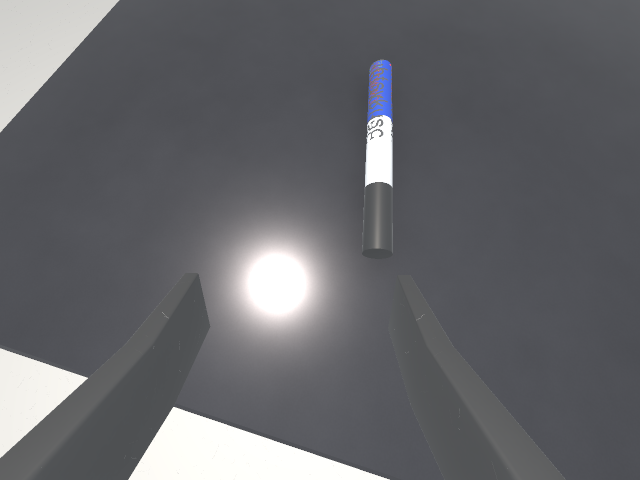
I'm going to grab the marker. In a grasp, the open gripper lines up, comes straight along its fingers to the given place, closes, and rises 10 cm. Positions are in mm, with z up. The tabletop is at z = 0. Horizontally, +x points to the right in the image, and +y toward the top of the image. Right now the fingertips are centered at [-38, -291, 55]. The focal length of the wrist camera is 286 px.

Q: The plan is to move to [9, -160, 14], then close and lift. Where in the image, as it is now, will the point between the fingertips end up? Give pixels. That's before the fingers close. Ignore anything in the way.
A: [382, 108]

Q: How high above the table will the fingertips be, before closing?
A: 14 mm

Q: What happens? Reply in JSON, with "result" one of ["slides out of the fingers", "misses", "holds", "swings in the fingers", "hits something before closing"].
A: {"result": "holds"}

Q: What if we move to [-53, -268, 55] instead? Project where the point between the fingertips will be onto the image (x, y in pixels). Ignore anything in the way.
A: [261, 239]

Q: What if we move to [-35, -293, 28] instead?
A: [310, 318]

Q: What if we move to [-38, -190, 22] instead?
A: [306, 135]

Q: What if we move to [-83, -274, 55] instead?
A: [173, 253]
